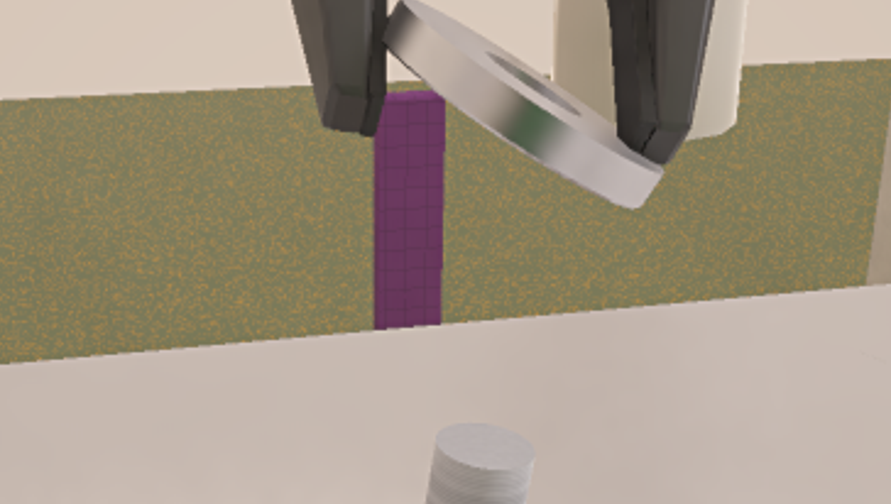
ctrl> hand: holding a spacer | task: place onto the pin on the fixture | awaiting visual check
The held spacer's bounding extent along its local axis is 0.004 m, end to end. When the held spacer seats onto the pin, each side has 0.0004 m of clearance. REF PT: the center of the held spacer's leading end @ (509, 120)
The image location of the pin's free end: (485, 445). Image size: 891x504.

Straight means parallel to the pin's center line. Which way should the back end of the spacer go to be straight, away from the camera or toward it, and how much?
Toward the camera, 7 degrees.

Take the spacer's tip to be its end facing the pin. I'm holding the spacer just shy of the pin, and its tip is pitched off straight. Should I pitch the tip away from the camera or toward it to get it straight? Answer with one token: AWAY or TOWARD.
AWAY

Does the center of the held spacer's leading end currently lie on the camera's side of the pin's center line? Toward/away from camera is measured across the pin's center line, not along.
No

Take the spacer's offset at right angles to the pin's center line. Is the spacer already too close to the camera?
No

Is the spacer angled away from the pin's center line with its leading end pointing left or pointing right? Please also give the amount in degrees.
Left, 24 degrees

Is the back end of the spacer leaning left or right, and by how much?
Right, 24°

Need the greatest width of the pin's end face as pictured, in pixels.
101 px

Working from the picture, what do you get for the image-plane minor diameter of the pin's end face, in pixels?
44 px

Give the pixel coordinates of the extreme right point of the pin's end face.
(535, 454)

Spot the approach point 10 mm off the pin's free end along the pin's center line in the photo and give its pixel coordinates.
(502, 352)

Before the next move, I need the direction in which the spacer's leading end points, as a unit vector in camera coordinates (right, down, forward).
[-0.54, 0.80, 0.28]

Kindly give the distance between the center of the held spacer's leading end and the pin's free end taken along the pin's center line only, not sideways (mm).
31 mm

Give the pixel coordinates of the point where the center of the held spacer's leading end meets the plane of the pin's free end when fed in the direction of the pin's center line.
(460, 411)

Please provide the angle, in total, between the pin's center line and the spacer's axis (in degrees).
25 degrees
